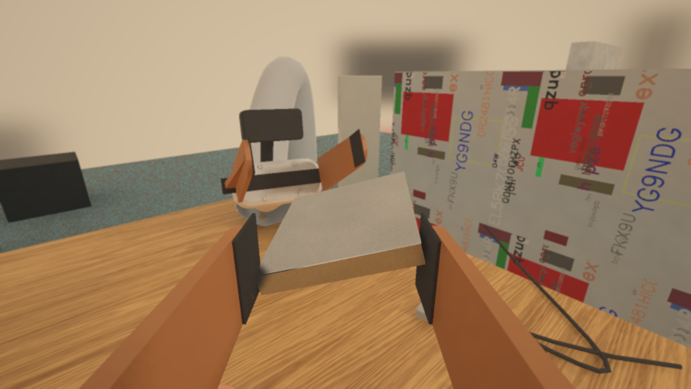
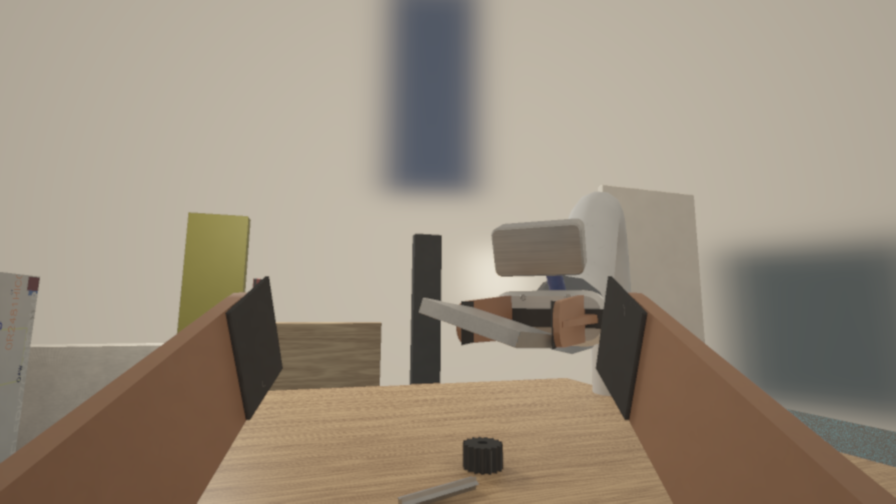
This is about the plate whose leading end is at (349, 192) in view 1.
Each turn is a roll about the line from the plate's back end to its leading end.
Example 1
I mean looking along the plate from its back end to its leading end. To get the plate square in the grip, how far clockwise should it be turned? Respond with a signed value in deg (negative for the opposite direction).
17
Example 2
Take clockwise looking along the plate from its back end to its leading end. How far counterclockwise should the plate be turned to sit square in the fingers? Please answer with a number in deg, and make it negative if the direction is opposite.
-17
